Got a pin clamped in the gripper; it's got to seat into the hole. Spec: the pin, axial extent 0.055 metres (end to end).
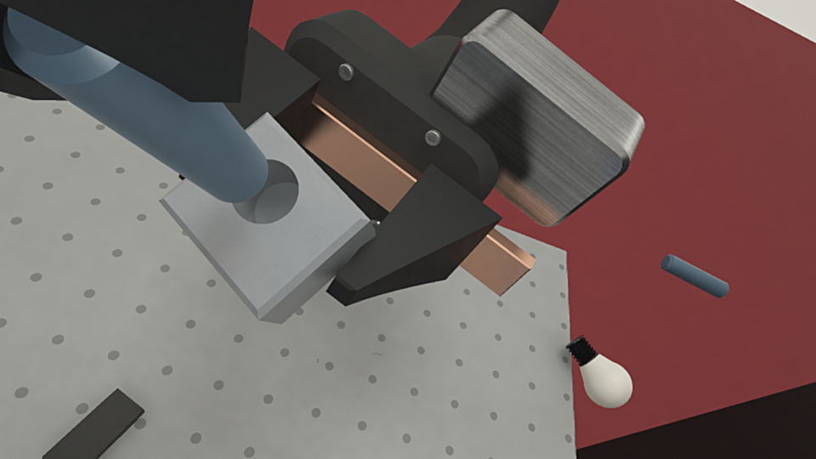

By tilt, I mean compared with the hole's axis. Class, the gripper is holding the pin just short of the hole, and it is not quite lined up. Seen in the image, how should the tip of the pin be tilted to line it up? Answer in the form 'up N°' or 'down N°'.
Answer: down 4°

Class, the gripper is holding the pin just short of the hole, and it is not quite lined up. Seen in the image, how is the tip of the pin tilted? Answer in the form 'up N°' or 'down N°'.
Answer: up 4°

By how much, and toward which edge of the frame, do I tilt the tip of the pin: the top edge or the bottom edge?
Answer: 4° toward the bottom edge

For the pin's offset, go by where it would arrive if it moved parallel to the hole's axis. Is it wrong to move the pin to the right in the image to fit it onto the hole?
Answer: No

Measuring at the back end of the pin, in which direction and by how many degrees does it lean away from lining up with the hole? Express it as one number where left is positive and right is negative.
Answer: -3°

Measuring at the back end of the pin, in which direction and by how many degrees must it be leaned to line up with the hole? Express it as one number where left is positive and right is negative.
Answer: +3°
